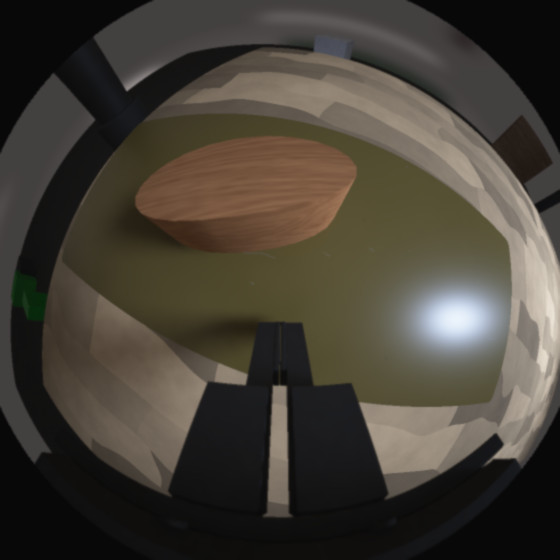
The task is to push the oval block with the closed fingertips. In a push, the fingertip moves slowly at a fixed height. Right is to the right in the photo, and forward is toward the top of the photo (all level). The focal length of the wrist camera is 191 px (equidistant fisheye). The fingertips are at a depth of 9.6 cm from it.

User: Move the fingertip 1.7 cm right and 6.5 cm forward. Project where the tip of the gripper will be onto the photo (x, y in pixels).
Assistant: (310, 214)

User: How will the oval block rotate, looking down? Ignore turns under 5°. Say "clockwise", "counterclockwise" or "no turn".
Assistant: counterclockwise

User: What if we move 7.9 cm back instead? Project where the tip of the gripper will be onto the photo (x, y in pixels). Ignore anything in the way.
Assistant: (280, 450)
